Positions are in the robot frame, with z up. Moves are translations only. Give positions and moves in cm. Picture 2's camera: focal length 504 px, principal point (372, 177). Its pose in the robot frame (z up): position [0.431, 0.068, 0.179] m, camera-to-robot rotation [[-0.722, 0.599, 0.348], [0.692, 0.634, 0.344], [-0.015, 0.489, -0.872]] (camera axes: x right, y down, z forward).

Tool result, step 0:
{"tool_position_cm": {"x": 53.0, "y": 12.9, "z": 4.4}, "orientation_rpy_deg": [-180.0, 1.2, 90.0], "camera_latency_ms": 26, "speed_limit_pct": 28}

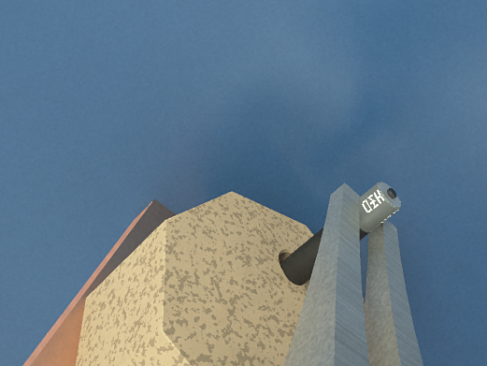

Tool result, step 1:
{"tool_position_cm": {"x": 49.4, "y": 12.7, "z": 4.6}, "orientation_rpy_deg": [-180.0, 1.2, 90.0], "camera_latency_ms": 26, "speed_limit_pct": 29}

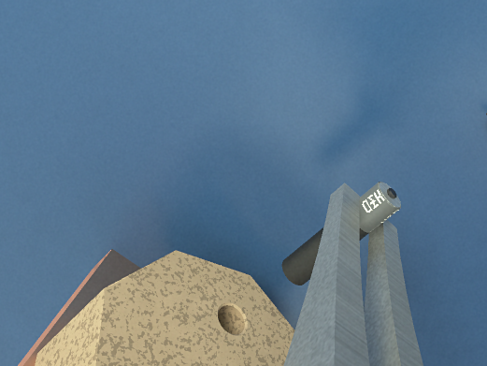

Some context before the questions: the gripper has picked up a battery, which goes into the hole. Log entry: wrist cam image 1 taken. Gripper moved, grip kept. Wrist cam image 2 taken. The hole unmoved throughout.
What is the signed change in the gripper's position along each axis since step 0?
{"x": -3.6, "y": -0.2, "z": 0.2}
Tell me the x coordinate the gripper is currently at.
49.4 cm
